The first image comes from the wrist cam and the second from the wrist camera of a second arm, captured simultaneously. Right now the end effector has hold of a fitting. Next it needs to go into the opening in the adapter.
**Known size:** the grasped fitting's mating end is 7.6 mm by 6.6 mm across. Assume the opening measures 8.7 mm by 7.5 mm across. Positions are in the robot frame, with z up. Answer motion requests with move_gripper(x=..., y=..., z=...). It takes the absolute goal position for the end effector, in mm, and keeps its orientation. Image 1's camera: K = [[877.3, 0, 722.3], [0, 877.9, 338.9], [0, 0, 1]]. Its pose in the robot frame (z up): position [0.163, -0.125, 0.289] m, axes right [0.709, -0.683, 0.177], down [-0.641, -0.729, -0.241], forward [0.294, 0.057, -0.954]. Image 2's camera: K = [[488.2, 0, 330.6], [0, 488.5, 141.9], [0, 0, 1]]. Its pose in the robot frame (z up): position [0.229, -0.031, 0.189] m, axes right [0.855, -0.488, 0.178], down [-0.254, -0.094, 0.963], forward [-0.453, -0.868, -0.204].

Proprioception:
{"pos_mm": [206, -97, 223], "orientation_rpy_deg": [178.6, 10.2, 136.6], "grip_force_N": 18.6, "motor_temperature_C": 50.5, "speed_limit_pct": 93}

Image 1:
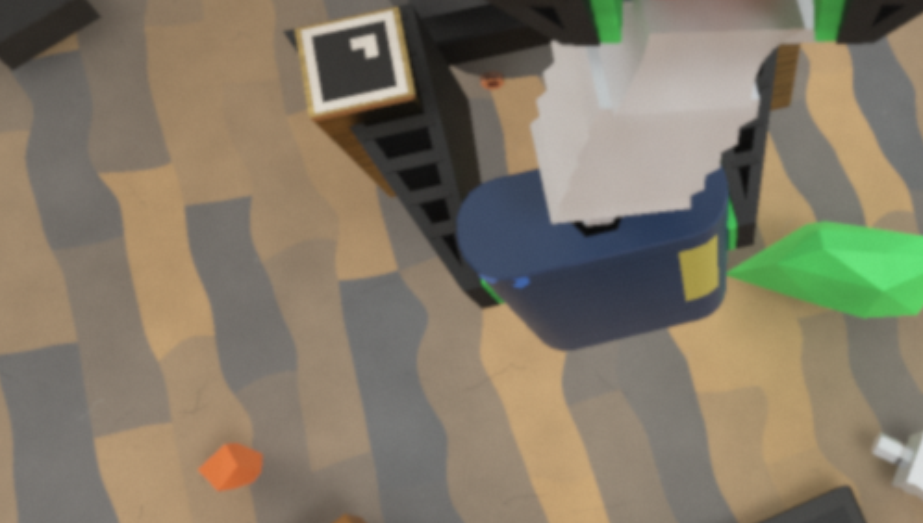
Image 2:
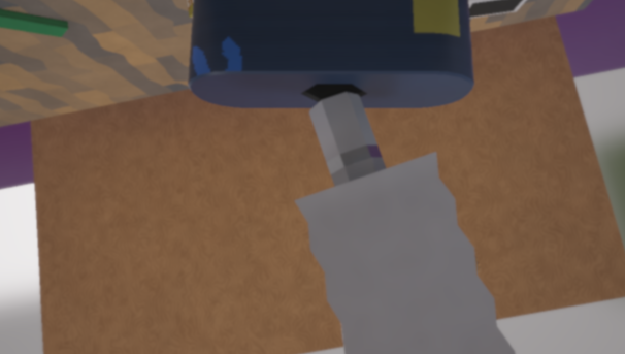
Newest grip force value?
18.6 N
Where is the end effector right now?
[206, -97, 223]
